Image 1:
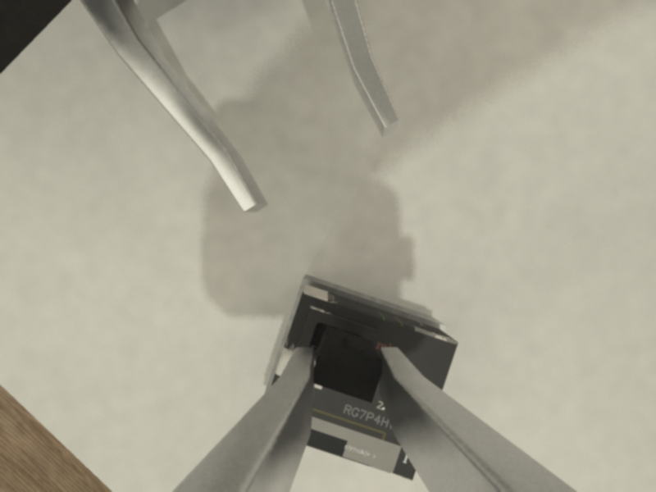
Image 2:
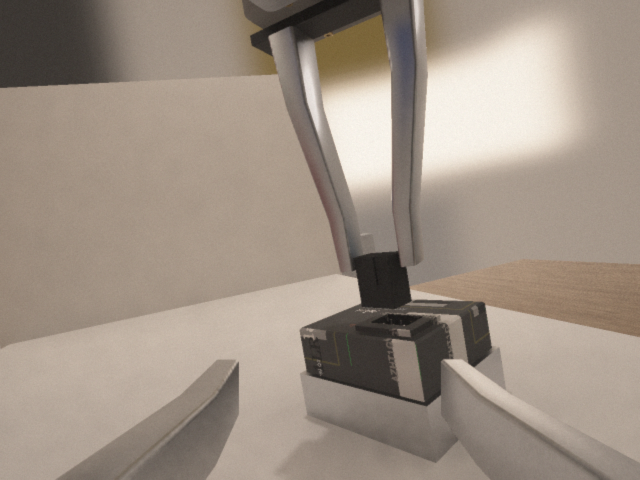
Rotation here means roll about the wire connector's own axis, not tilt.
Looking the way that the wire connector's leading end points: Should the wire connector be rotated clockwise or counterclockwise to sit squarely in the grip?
counterclockwise
